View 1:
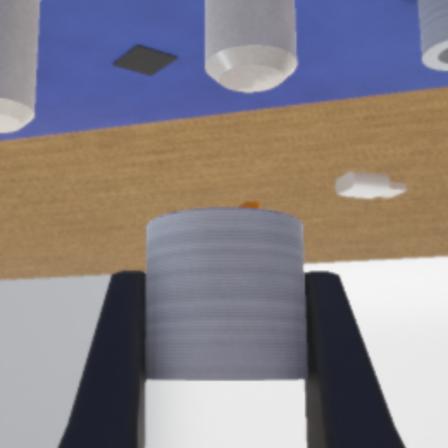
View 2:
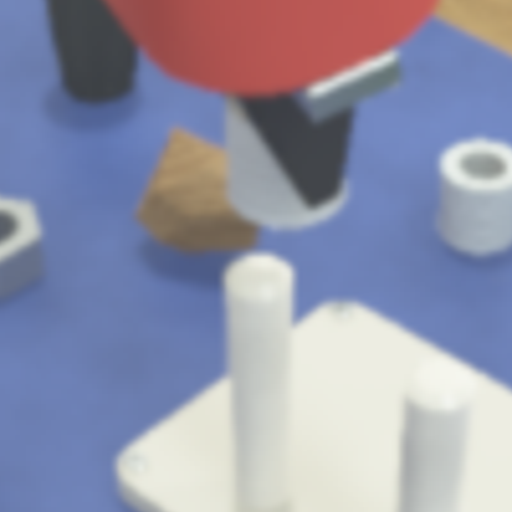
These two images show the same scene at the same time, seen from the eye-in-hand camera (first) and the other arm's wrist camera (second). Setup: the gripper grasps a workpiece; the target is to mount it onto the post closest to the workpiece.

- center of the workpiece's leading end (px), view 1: (224, 225)
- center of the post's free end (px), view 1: (251, 79)
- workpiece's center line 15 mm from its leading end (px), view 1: (225, 329)
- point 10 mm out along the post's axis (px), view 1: (252, 144)
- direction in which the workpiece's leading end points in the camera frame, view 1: [0.00, -0.98, 0.22]
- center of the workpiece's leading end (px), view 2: (286, 191)
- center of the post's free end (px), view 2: (258, 270)
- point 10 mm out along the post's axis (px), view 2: (258, 230)
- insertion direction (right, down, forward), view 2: [0.03, 0.83, 0.56]
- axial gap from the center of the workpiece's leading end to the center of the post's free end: 21 mm
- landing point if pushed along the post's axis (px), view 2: (287, 275)
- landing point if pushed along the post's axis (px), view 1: (222, 91)
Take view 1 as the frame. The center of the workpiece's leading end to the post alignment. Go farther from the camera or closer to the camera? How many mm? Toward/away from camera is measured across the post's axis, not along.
4 mm closer
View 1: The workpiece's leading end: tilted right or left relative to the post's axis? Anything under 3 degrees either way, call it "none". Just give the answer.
none
